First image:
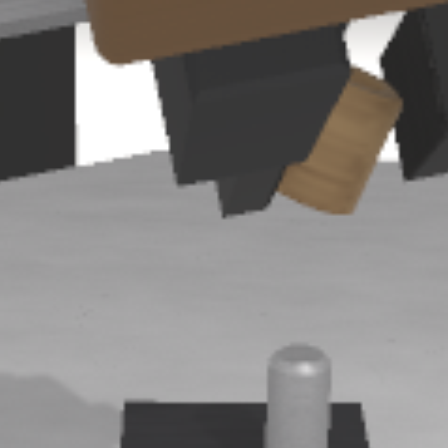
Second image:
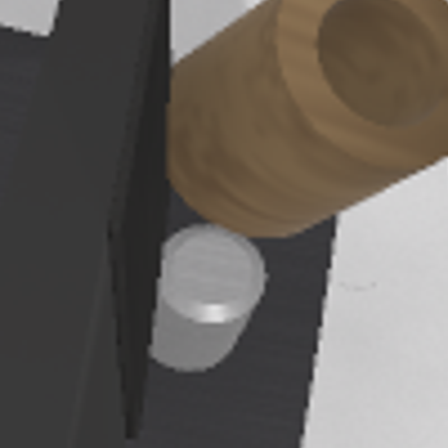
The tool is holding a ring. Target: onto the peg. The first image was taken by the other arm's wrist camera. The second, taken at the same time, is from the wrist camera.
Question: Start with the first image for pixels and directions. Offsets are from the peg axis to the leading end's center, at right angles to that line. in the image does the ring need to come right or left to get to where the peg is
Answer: right

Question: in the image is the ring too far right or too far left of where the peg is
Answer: too far left

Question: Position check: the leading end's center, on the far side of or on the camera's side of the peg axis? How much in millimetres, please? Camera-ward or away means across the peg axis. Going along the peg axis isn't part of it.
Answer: 4 mm to the far side

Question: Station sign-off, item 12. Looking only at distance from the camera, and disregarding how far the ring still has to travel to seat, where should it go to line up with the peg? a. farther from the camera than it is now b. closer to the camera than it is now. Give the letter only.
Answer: b

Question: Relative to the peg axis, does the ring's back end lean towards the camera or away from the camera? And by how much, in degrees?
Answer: 5° away

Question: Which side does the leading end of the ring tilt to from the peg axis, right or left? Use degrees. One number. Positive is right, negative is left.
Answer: -21

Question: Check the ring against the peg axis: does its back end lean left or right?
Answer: Right

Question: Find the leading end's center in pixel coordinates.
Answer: [302, 190]

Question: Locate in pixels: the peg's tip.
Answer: [300, 354]

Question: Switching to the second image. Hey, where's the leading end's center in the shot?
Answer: [249, 139]

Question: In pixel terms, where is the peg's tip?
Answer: [212, 269]

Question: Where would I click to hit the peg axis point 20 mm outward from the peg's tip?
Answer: [237, 207]

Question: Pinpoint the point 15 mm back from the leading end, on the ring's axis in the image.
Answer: [345, 82]

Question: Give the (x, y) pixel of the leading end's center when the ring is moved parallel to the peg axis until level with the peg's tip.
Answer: [212, 235]

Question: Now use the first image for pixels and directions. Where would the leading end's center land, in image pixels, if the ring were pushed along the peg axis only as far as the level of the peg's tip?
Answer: [295, 345]

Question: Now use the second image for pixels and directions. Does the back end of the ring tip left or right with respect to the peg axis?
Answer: Right

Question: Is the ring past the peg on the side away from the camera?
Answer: Yes
